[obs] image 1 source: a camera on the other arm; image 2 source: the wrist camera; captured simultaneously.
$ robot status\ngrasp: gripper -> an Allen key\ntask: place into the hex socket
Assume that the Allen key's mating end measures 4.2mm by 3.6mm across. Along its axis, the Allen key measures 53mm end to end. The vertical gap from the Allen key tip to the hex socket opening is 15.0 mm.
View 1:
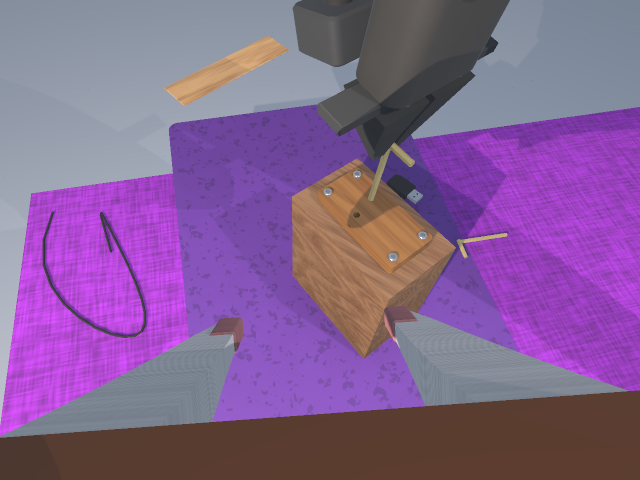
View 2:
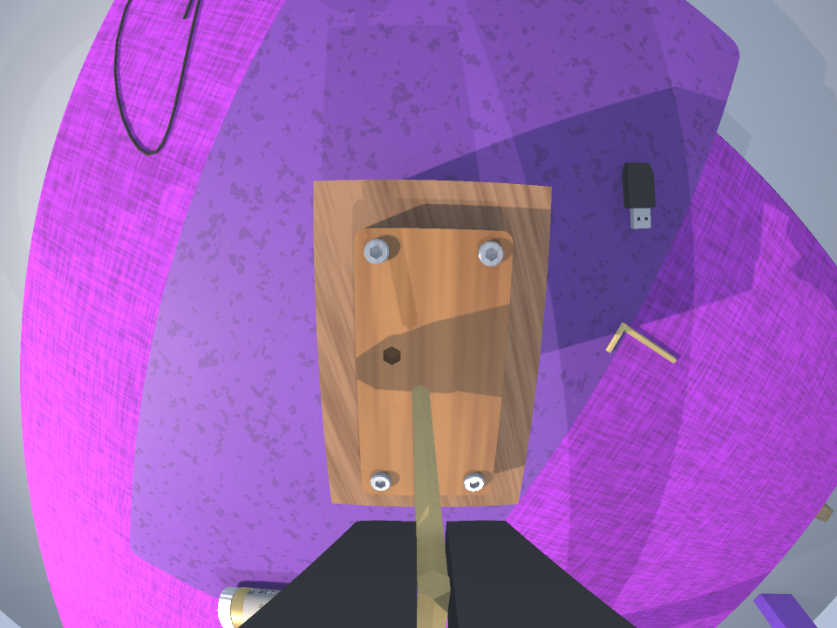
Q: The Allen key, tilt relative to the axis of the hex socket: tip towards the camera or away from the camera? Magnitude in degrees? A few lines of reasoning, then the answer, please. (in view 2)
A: Tip at [420, 392]
50 mm back along its center line: [432, 586]
If it were straight, that would be at [424, 573]
The difference has a component of 12.9 px away from the camera
At about 5.15 px/mm, that's 12.9 / 5.15 = 2.5 mm
Its back end leans asin(2.5 / 50) = 3° that way, so its tip points towards the camera
Final answer: 3° towards
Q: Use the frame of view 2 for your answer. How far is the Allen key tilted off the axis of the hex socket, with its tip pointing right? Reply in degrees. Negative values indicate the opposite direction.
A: -1
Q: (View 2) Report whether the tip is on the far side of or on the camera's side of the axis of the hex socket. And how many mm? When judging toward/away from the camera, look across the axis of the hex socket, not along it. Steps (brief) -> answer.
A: View 2: tip at [420, 392], hex socket at [391, 355]
View 1: tip at [370, 199], hex socket at [356, 215]
Let g be the gap along the axis, d the offset away from view 2's camera, and s the offset to the right in view 2
s ≈ 7.2 mm
In view 2 it looks 7.0 mm out along the axis: 0.35 g + 0.93 d - 0.09 s = 7.0
In view 1 it looks 11.8 mm out along the axis: 0.59 g - 0.55 d + 0.59 s = 11.8
Solving: g = 15.2 mm, d = 2.5 mm
Final answer: 2.5 mm to the far side
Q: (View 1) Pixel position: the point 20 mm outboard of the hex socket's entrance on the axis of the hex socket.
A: [360, 196]
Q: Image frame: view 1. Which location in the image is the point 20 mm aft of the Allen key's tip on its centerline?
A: [377, 179]
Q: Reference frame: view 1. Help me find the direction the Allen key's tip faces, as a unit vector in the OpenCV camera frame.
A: [-0.10, 0.51, 0.85]
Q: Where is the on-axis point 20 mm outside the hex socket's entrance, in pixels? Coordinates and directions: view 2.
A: [386, 389]
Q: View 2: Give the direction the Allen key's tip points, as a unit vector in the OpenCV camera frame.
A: [-0.02, -0.30, 0.95]
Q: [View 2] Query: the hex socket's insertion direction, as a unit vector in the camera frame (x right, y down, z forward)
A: [0.00, -0.25, 0.97]
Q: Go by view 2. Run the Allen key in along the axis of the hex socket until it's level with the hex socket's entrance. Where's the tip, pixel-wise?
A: [419, 367]
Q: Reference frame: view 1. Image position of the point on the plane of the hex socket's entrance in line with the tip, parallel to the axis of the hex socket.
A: [367, 212]
